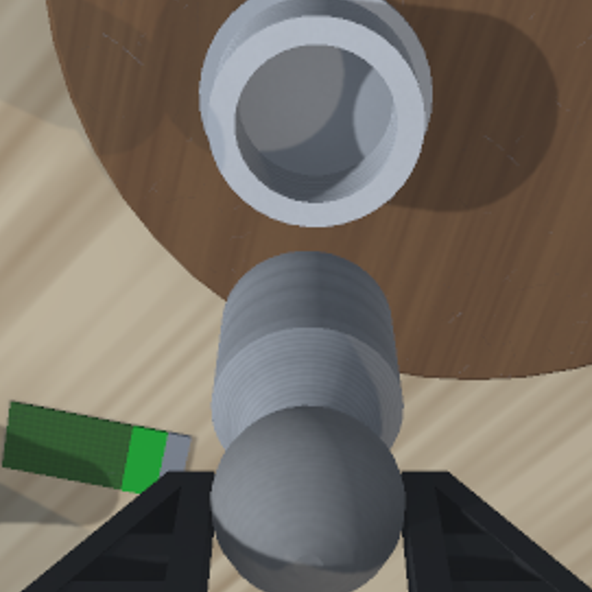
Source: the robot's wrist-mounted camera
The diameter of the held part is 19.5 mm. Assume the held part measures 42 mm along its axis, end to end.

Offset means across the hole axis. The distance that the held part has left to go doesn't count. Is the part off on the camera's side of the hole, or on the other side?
the other side

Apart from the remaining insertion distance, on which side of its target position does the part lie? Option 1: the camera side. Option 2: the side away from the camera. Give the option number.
2

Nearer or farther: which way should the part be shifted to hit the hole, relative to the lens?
Nearer

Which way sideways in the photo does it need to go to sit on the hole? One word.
right

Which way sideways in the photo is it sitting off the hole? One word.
left

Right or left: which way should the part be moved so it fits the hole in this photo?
right
